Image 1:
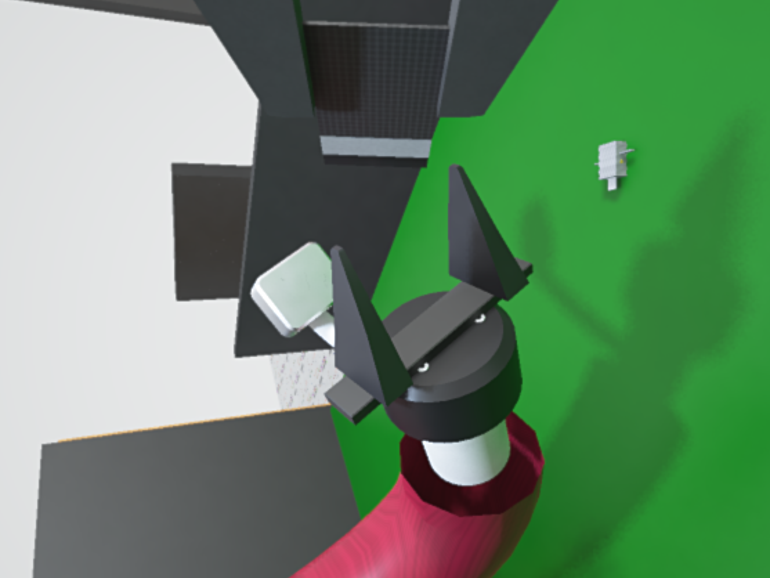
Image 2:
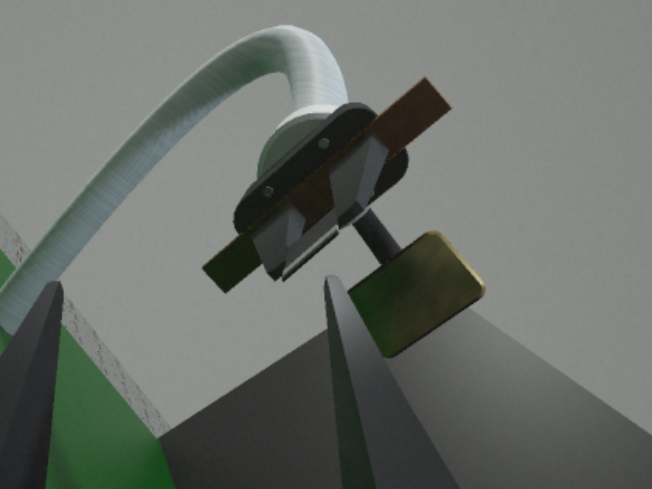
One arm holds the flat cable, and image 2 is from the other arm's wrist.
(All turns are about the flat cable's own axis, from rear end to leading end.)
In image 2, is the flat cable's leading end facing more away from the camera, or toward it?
Toward
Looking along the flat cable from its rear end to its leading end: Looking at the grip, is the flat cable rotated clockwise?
Yes
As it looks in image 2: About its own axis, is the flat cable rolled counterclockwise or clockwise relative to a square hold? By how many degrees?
Counterclockwise, 2°
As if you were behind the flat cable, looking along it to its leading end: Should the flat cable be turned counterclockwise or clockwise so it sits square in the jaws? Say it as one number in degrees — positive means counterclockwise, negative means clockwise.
+2
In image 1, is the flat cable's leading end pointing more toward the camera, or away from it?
Away
